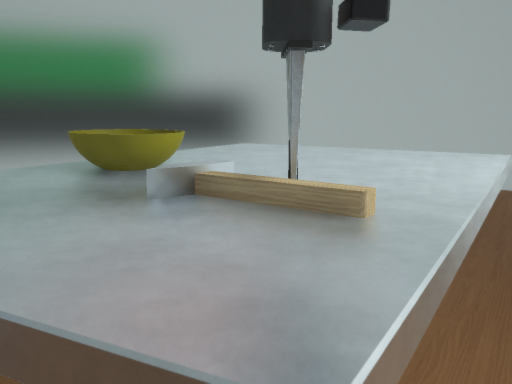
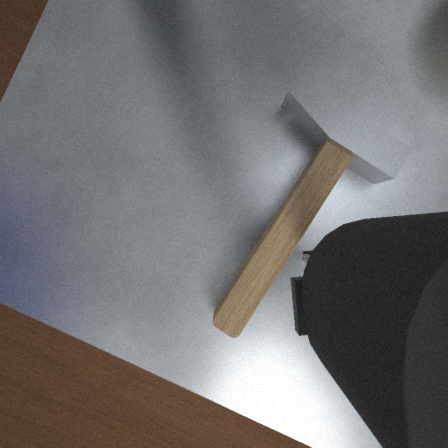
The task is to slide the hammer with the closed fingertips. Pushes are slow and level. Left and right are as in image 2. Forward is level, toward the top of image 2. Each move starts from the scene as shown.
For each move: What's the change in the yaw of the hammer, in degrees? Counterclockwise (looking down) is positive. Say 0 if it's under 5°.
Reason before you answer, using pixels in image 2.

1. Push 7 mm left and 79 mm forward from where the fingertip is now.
Center of mass: [341, 150]
Path: [309, 255] to [300, 163]
Looking along the push, its line passes 37 mm left of the center of mass.
Pushing on the left turns it clockwise.
Answer: -38

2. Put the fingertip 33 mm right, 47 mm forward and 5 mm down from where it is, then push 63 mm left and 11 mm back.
Center of mass: [341, 150]
Path: [344, 201] to [273, 214]
Looking along the push, its line passes 44 mm left of the center of mass.
Pushing on the left turns it clockwise.
Answer: -22

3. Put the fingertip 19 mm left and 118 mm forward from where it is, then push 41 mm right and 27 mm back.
Center of mass: [341, 150]
Path: [286, 119] to [334, 149]
Looking along the push, its line passes 3 mm right of the center of mass.
That leaves almost no lever to turn it.
Answer: 0
